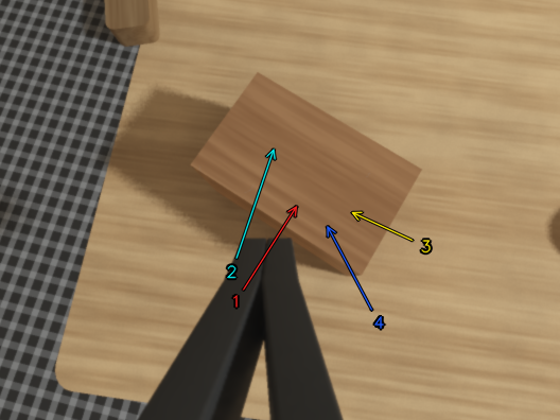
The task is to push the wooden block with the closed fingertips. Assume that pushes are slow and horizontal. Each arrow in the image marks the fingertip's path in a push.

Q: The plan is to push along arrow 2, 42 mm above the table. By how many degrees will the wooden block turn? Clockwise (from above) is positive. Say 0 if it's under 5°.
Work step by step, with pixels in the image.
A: The push goes from (236, 258) to (273, 149).
In the image, it goes mostly up.
The center of mass is at (306, 181).
The push's line passes left of the center of mass.
Pushing up, left of the center of mass, turns it clockwise.
Answer: 38
